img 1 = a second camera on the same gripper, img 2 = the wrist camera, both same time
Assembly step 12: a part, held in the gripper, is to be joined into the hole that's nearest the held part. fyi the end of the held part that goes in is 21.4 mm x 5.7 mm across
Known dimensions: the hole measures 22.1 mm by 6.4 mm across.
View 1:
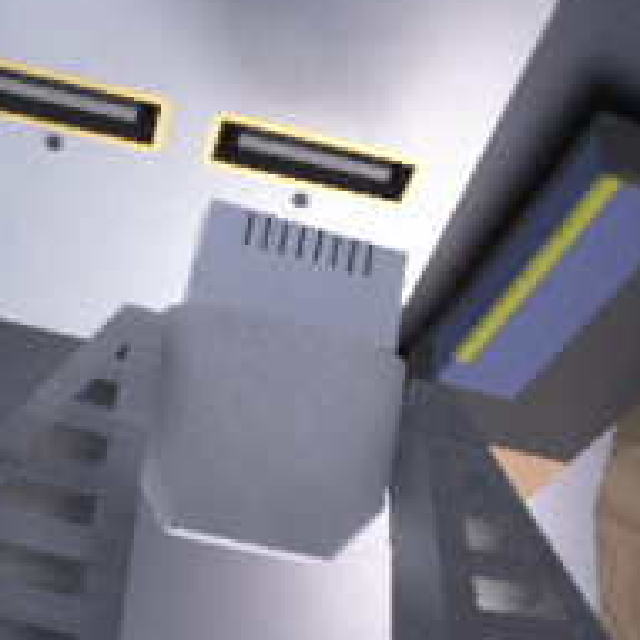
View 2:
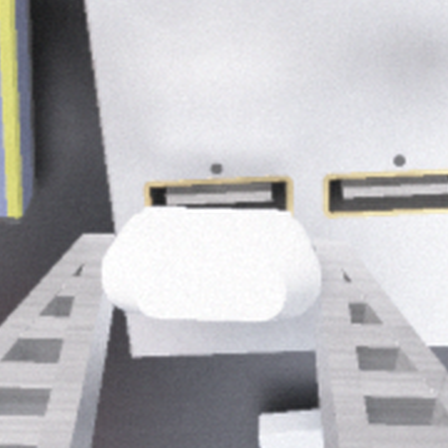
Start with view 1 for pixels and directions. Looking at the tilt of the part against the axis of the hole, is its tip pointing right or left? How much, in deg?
Right, 5°
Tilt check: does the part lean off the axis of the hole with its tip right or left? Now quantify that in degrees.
Right, 5°
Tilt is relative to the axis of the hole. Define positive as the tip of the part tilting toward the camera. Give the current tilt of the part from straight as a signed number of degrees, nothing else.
20
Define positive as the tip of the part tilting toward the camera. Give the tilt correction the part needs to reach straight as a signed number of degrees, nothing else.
-20
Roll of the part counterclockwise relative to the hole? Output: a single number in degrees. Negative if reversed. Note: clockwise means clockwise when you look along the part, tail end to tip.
-4
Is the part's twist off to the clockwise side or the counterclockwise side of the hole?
clockwise
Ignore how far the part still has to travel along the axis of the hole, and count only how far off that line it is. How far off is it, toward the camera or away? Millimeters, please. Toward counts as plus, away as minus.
-1.2 mm
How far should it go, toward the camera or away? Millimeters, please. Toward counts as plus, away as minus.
+1.2 mm
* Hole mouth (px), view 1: [314, 162]
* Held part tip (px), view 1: [305, 234]
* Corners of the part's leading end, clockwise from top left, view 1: [212, 196], [410, 251], [390, 268], [201, 216]
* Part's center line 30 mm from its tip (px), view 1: [252, 517]
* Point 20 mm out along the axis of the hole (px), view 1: [301, 303]
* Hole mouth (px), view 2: [218, 200]
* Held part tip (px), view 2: [217, 227]
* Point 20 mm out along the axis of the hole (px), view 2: [216, 275]
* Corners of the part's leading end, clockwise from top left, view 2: [146, 207], [289, 210], [288, 248], [145, 244]
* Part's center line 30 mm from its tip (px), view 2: [210, 284]
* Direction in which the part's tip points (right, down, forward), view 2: [0.02, -0.05, 1.00]
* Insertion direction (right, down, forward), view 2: [0.01, -0.40, 0.92]
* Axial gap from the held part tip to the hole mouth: 9.8 mm
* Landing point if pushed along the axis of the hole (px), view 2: [218, 194]
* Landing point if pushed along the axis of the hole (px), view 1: [311, 170]
